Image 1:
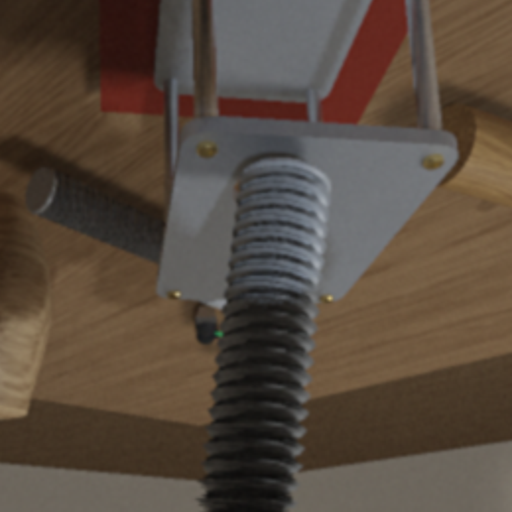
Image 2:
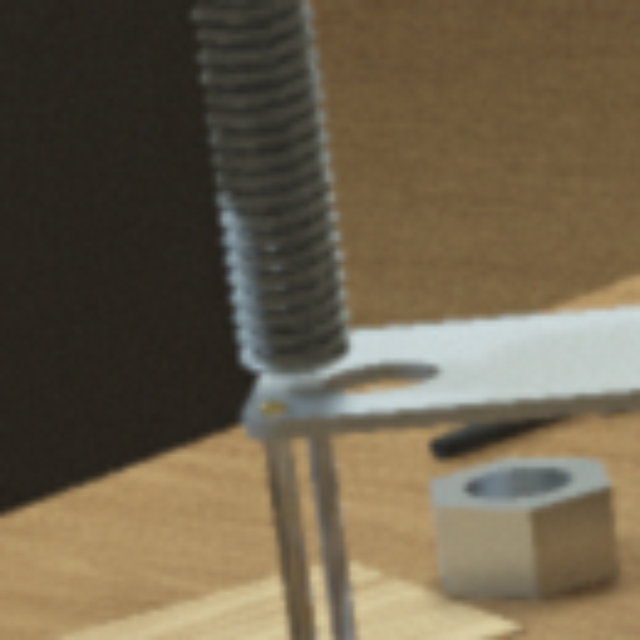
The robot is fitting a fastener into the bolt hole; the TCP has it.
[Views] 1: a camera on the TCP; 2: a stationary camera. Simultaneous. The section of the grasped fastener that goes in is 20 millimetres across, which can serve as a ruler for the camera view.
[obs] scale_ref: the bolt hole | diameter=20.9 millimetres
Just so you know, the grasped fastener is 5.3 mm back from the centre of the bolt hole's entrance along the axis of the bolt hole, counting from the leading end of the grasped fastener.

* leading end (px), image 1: (285, 181)
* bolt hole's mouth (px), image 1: (276, 192)
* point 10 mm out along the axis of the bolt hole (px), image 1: (278, 232)
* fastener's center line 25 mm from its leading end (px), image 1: (272, 291)
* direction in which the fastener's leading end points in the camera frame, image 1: [0.13, -0.97, 0.21]
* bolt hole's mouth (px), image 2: (381, 377)
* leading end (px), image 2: (297, 355)
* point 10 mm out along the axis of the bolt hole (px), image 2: (374, 320)
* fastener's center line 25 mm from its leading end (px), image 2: (279, 218)
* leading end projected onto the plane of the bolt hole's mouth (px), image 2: (300, 385)
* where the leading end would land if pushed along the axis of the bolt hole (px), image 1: (284, 158)
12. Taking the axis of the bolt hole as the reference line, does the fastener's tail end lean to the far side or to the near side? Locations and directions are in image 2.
near side
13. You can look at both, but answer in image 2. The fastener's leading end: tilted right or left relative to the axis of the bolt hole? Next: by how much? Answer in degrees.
0.2 deg left
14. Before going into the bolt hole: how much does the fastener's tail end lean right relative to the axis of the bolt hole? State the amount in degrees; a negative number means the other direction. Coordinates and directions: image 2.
0.2
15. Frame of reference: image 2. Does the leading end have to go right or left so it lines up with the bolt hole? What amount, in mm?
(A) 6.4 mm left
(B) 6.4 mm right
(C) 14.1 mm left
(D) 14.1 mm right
D
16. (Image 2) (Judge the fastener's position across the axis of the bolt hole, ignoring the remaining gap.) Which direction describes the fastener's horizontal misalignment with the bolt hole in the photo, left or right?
Left
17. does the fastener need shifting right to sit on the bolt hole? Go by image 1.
no
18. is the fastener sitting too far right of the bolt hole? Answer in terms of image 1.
yes
